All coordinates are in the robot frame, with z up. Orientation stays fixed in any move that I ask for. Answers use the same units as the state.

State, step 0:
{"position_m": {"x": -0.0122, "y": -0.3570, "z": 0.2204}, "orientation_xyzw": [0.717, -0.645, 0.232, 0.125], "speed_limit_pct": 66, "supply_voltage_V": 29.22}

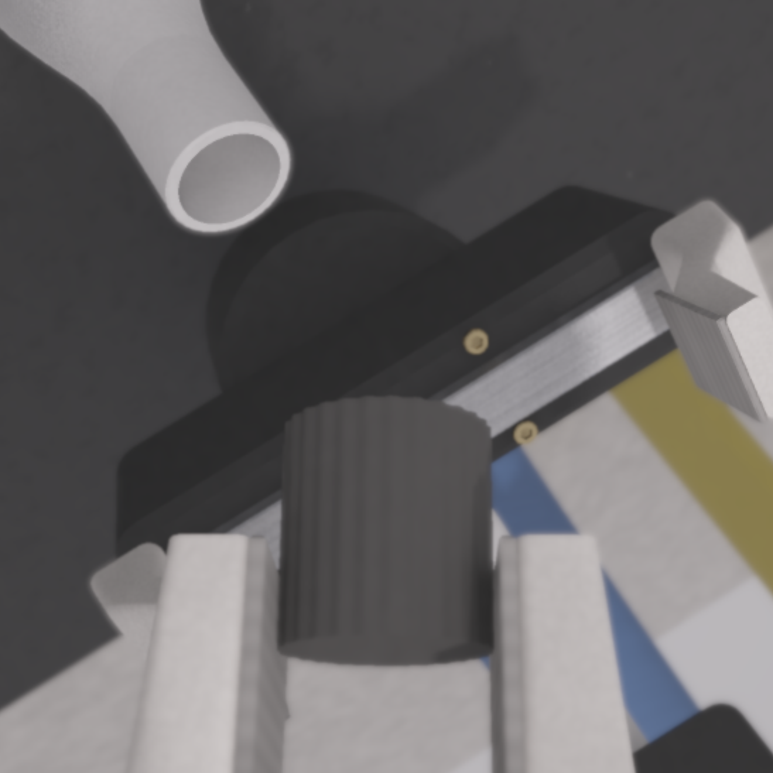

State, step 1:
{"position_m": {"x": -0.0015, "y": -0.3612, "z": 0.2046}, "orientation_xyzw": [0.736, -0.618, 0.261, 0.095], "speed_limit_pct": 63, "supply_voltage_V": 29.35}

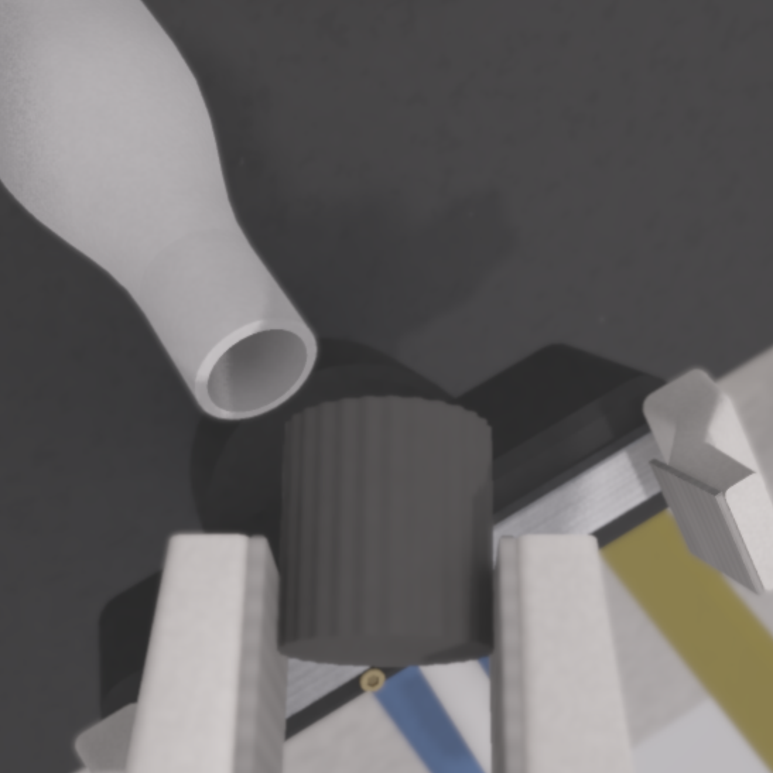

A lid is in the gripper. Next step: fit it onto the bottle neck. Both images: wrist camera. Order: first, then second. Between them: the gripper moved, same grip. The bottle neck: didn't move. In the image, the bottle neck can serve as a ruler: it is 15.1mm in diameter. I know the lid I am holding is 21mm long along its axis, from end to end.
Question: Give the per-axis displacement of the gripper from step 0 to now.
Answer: {"x": 0.0107, "y": -0.0042, "z": -0.0158}

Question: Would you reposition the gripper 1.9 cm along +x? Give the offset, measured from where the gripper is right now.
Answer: {"x": 0.0190, "y": 0.0000, "z": 0.0000}
